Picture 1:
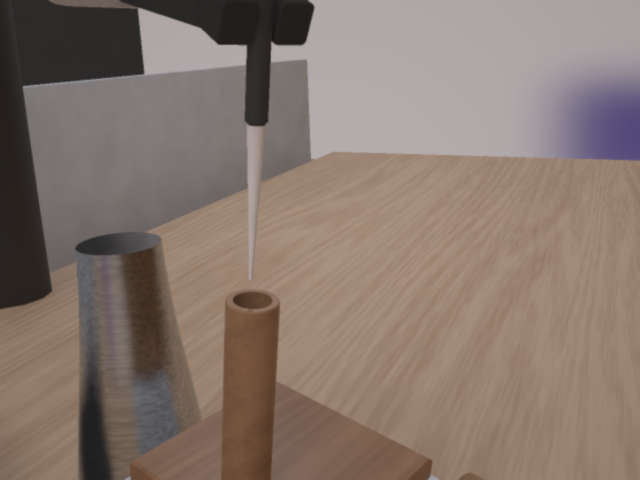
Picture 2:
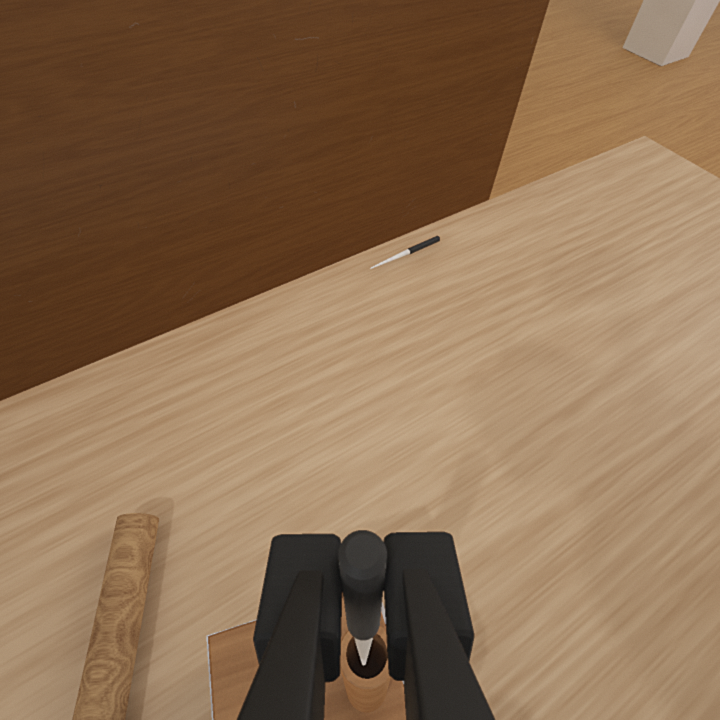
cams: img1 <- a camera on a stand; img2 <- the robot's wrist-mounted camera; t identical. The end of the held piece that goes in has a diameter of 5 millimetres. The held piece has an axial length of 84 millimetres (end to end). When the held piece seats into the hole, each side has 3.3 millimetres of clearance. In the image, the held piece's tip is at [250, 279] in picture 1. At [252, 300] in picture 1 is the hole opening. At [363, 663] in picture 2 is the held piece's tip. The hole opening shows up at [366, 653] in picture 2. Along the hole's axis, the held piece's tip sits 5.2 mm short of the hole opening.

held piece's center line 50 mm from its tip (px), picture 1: [256, 108]
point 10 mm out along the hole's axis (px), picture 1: [253, 268]
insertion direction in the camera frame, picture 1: [-0.07, 0.93, 0.35]
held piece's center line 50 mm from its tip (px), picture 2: [363, 616]
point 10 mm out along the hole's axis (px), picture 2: [366, 646]
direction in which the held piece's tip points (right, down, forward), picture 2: [0.01, 0.67, 0.74]
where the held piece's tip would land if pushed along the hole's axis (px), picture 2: [363, 666]
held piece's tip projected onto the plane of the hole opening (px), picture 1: [250, 295]
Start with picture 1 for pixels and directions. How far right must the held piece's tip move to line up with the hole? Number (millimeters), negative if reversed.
1
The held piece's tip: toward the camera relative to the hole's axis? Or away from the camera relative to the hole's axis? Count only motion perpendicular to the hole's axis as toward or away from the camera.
away
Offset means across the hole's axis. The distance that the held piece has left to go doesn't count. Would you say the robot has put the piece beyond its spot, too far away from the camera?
Yes
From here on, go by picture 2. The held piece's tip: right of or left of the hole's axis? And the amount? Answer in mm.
left, 1 mm
